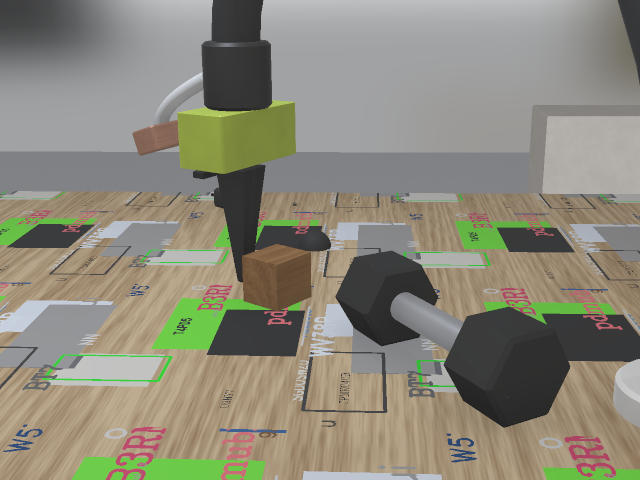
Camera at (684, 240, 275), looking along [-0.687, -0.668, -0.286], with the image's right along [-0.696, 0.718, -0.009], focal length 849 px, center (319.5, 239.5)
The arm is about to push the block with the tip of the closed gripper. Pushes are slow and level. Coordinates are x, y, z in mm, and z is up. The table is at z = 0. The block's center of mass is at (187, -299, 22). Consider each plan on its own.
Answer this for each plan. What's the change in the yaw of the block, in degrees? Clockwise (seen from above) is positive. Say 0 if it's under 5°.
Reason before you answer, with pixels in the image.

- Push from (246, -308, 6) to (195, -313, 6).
Center of mass: (277, 276)
Path: (221, 307) to (260, 291)
Looking along the push, its line passes 15 mm left of the center of mass.
Pushing on the left turns it clockwise.
Answer: 26

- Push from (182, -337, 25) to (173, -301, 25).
Center of mass: (277, 276)
Path: (253, 262) to (286, 269)
Looking along the push, its line passes 14 mm left of the center of mass.
Pushing on the left turns it clockwise.
Answer: 27

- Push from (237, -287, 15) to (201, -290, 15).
Center of mass: (277, 276)
Path: (244, 300) to (272, 289)
Looking along the push, its line passes 8 mm right of the center of mass.
Pushing on the right turns it counterclockwise.
Answer: -10

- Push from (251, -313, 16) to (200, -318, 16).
Center of mass: (277, 276)
Path: (212, 296) to (252, 281)
Looking along the push, its line passes 20 mm left of the center of mass.
Pushing on the left turns it clockwise.
Answer: 25

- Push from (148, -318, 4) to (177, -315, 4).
Center of mass: (277, 276)
Path: (293, 279) to (273, 287)
Looking along the push, its line passes 16 mm right of the center of mass.
Pushing on the right turns it counterclockwise.
Answer: -23

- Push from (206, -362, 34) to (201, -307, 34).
Center of mass: (277, 276)
Path: (216, 254) to (259, 265)
Looking along the push, its line passes 13 mm right of the center of mass.
Pushing on the right turns it counterclockwise.
Answer: -17

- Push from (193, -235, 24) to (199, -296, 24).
Center of mass: (277, 276)
Path: (322, 292) to (269, 277)
Looking along the push, its line passes 12 mm left of the center of mass.
Pushing on the left turns it clockwise.
Answer: 21

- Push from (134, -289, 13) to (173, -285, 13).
Center of mass: (277, 276)
Path: (325, 274) to (298, 285)
Looking along the push, its line passes 14 mm left of the center of mass.
Pushing on the left turns it clockwise.
Answer: 19
